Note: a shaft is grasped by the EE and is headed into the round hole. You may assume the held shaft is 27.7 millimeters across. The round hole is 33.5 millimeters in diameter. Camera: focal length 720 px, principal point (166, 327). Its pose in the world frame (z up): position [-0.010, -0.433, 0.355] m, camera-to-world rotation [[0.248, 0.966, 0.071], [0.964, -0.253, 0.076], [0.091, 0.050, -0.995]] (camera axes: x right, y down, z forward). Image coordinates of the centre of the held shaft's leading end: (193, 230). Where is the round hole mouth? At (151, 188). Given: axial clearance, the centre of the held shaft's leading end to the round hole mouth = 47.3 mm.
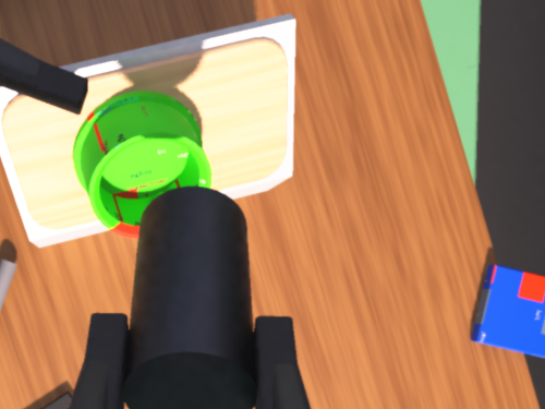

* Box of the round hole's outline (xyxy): [100, 143, 201, 230]
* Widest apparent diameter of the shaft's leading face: 108 px
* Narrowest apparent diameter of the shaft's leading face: 84 px
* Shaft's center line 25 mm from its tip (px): (191, 299)
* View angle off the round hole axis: 38°
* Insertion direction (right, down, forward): [-0.24, -0.71, 0.66]
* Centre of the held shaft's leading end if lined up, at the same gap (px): (190, 288)
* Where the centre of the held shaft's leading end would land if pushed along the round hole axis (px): (151, 132)
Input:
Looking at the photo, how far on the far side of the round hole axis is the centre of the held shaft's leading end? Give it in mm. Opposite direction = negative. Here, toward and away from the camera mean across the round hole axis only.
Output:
-19
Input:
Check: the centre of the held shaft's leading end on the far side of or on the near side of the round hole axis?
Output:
Near side
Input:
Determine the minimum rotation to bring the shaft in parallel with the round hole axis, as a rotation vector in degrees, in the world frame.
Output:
[-11, 2, 11]
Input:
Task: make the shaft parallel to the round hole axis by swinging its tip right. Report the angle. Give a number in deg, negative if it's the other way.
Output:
-15
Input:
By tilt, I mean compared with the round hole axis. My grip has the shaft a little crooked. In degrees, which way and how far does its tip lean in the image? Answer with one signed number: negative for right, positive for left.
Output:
-15°
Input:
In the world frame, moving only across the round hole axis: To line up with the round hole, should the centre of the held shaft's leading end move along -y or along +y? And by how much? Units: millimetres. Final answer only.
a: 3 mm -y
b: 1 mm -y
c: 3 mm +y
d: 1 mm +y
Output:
a
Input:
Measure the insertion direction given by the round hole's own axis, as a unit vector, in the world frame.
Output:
[-0.70, 0.00, -0.72]
